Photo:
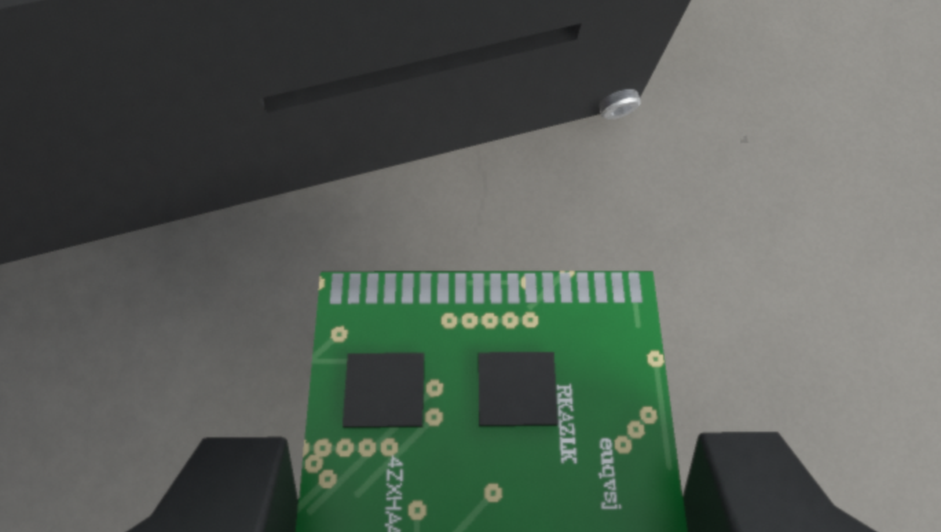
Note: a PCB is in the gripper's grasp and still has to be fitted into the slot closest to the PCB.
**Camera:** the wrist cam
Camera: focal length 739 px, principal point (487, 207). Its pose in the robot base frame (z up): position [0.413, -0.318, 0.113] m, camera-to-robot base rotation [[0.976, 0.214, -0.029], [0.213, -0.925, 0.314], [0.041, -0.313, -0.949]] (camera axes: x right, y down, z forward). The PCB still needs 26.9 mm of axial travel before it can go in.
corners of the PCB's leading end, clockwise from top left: (321, 270), (652, 269), (649, 275), (323, 275)
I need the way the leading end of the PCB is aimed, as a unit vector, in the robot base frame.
[-0.22, 0.96, -0.17]
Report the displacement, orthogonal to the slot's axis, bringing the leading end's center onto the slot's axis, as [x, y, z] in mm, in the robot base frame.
[-0.4, -0.2, 1.7]
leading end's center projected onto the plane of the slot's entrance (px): (429, 73)
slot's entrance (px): (425, 67)
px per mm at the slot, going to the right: 8.0
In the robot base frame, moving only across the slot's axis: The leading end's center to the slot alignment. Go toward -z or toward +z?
+z
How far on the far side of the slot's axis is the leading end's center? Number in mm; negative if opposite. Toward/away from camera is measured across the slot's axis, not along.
2
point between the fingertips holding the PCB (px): (492, 503)
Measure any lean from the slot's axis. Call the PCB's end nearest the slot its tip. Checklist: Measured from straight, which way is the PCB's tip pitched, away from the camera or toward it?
The tip is pitched 11° away from the camera.
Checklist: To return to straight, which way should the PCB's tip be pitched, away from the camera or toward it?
The tip should be pitched 11° toward the camera.
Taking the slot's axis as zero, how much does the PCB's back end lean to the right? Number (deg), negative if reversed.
-14
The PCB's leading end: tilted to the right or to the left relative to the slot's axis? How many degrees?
right, 14°
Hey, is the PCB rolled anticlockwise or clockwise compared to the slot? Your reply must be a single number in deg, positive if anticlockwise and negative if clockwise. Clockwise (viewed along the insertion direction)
-1
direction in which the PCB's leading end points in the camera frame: [-0.02, -0.88, 0.47]
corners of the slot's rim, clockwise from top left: (258, 98), (581, 23), (576, 39), (266, 112)
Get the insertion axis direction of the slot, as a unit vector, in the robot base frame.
[-0.48, 0.88, 0.00]
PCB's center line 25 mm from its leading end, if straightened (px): (553, 493)
